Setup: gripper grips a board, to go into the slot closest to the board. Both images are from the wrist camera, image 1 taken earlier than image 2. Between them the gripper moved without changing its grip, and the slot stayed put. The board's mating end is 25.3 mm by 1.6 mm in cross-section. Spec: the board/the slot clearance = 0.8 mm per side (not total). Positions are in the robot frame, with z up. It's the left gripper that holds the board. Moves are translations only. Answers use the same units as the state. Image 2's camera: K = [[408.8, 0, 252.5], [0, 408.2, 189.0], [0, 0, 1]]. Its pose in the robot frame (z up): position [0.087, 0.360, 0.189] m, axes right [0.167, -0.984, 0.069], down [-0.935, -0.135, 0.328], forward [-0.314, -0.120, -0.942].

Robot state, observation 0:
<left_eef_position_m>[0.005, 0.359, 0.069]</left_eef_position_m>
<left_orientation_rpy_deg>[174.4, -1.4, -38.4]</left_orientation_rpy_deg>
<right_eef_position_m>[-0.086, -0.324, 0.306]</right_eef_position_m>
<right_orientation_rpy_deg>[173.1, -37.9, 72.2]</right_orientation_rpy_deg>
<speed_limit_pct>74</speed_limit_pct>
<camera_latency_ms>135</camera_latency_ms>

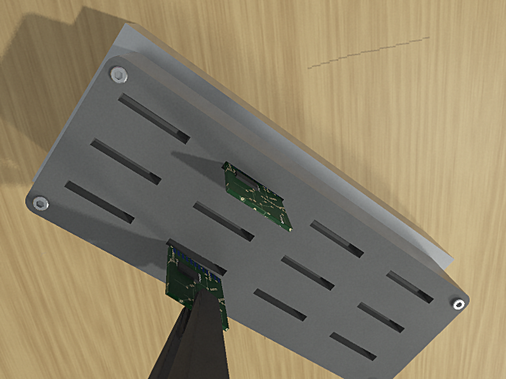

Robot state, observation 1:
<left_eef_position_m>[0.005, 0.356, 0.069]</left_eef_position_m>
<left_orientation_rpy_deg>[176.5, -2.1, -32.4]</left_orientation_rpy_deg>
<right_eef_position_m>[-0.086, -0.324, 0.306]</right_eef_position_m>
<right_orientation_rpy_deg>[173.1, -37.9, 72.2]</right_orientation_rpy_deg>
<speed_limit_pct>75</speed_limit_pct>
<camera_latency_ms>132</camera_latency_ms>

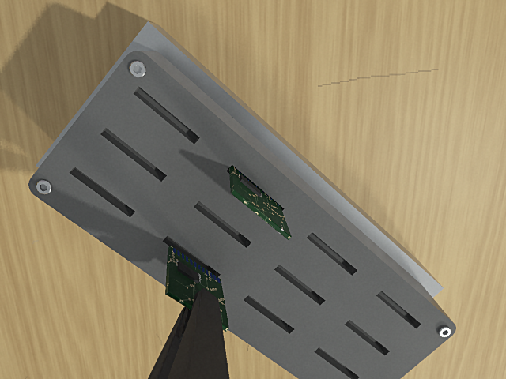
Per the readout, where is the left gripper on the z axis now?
0.069
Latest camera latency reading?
132 ms
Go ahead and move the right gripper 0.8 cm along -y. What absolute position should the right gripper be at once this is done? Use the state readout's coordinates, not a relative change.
[-0.086, -0.332, 0.306]
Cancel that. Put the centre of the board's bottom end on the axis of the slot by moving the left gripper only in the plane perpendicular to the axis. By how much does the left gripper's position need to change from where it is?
[0.001, 0.001, 0.000]
